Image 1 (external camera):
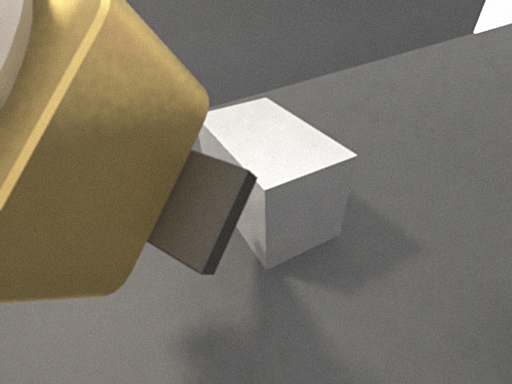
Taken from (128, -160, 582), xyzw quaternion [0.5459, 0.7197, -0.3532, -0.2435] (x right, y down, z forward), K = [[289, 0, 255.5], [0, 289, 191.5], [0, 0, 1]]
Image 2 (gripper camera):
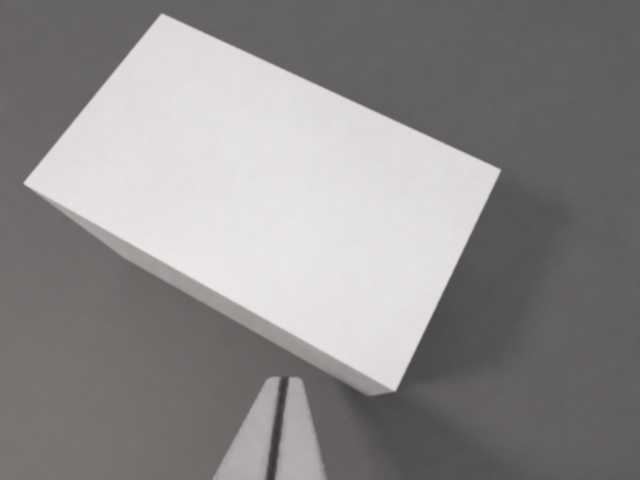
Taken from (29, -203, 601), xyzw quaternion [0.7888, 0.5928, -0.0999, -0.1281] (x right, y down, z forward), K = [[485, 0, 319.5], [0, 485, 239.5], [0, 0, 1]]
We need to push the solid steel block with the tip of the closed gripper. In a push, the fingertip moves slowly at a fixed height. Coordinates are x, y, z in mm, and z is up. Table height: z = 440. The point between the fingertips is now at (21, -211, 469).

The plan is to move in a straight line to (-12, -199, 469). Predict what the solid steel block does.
It slides, and turns counterclockwise by about 15° (seen from above).

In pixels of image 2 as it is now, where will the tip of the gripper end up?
(294, 253)
